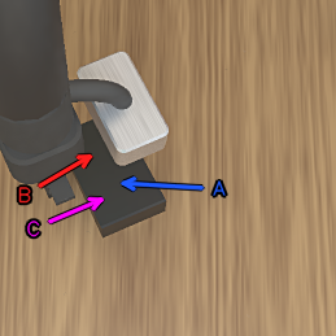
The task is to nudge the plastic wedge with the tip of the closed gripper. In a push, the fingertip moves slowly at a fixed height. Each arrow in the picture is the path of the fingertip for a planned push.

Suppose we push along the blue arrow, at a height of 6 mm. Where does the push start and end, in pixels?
From [201, 187] to [123, 183]

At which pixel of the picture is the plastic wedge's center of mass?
[115, 182]

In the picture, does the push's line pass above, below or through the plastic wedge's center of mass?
Through it

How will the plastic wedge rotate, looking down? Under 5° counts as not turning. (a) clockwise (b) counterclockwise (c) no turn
c
